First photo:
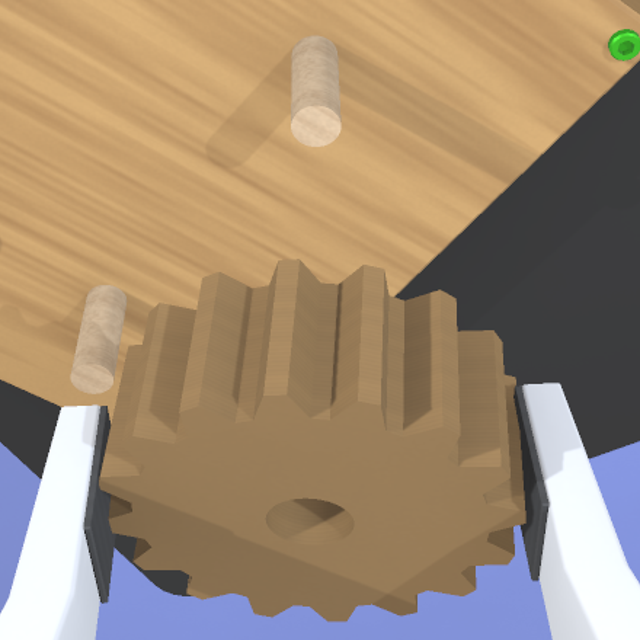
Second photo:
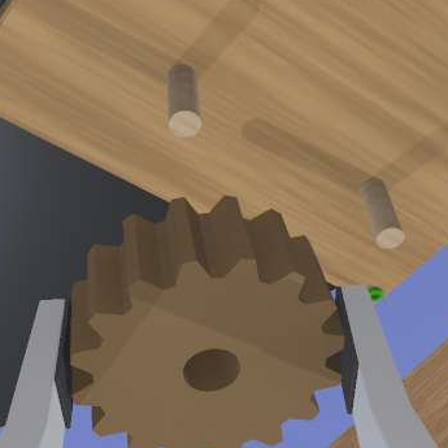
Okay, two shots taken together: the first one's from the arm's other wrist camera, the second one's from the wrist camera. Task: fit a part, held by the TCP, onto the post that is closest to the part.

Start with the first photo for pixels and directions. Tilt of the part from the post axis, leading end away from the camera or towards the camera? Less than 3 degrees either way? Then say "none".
Towards

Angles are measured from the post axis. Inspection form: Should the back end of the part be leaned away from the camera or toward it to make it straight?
The back end should be leaned 7.0° toward the camera.

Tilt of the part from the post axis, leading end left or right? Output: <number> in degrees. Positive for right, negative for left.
+4.3

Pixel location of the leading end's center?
(319, 390)

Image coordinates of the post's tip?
(316, 126)

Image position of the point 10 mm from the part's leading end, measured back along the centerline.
(314, 459)

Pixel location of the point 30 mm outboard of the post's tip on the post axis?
(318, 244)

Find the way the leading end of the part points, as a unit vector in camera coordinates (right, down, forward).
[0.06, -0.69, 0.72]

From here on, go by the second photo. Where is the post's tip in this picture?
(185, 124)

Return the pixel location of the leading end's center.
(198, 300)

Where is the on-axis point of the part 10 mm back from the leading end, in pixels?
(205, 336)

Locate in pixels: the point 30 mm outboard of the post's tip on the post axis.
(190, 202)

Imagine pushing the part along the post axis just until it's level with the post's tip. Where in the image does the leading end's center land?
(186, 125)

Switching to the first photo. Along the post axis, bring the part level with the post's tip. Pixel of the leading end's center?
(314, 125)
